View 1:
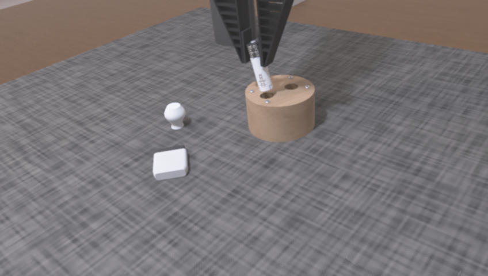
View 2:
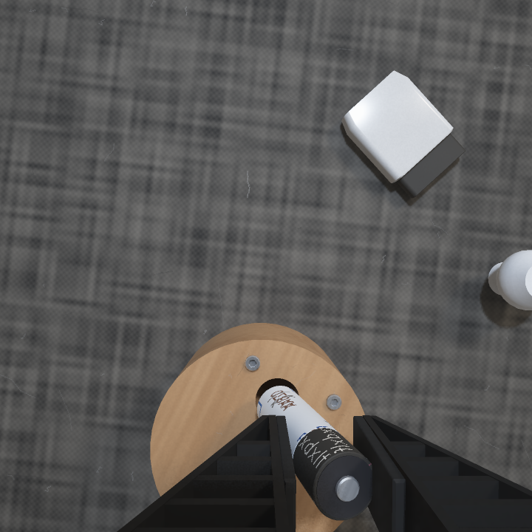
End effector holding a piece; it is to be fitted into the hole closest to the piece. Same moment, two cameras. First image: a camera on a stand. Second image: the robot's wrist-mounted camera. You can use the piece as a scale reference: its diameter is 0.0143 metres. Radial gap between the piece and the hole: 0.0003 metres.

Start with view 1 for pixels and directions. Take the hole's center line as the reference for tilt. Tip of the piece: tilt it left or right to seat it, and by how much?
Left by 11°

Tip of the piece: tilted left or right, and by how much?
Right by 11°

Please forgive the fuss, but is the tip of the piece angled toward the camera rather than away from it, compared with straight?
Yes

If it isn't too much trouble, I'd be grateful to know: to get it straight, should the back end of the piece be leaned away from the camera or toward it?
Toward

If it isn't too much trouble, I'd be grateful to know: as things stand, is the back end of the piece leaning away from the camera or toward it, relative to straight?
Away
